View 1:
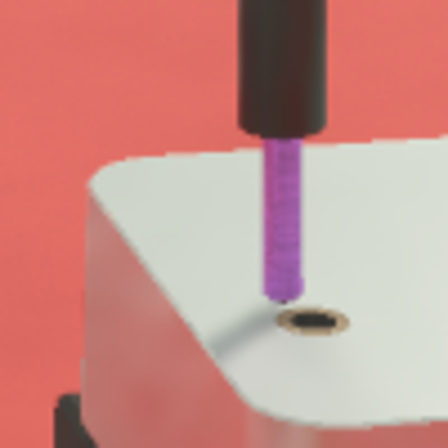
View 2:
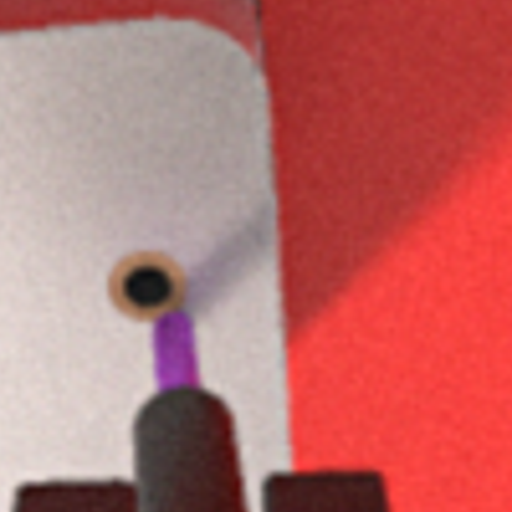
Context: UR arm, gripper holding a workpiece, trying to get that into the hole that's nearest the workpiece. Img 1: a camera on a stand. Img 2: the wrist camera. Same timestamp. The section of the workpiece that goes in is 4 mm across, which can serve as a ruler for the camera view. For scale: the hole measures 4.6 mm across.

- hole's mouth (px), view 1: (312, 321)
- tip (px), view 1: (282, 297)
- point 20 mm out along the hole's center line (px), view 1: (321, 126)
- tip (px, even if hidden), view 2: (172, 327)
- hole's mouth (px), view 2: (147, 286)
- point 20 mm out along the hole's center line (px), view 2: (146, 399)
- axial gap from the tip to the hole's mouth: 1.1 mm
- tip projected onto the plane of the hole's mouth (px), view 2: (172, 322)
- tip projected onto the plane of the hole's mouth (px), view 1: (282, 308)
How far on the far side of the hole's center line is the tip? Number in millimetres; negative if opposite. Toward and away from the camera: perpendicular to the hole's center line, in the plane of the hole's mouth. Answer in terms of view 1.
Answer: 3.0
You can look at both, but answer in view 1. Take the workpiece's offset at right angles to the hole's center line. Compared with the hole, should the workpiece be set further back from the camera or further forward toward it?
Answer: Further forward
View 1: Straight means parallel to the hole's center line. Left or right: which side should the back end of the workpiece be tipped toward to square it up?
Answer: Right
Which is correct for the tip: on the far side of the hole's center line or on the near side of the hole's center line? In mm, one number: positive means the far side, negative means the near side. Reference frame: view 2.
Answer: 3.6
